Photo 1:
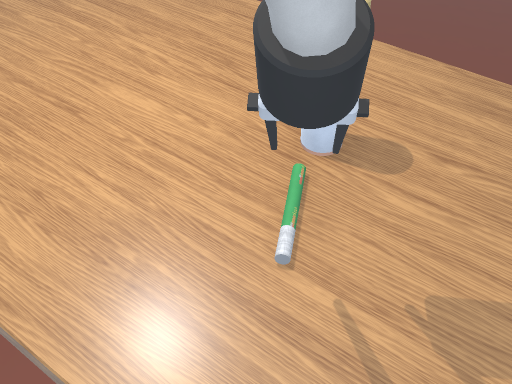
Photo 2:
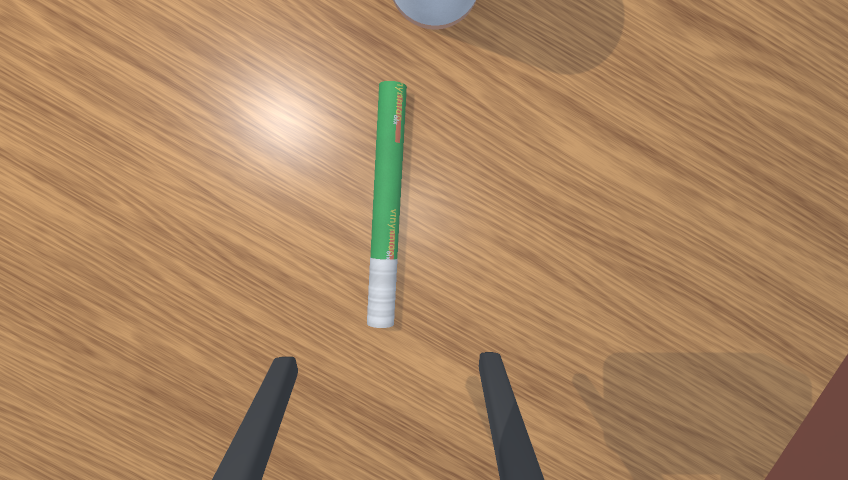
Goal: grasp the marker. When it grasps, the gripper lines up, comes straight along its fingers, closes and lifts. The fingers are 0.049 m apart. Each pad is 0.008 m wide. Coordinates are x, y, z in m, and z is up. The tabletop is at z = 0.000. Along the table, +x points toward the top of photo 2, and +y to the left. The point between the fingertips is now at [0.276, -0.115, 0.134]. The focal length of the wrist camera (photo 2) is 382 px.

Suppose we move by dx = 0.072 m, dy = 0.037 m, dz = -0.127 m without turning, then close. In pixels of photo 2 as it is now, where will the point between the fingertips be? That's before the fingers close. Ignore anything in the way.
[340, 159]

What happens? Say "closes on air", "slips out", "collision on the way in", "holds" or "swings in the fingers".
collision on the way in
